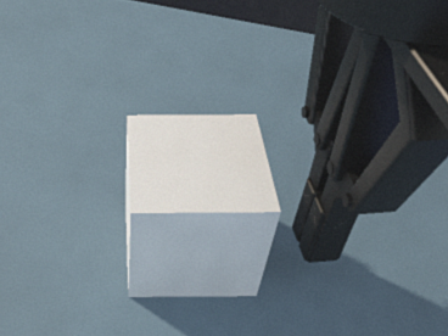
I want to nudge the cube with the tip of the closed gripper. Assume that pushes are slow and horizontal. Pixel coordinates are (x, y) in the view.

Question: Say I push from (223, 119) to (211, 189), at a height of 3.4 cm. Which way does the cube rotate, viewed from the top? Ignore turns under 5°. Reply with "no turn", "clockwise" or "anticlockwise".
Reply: clockwise
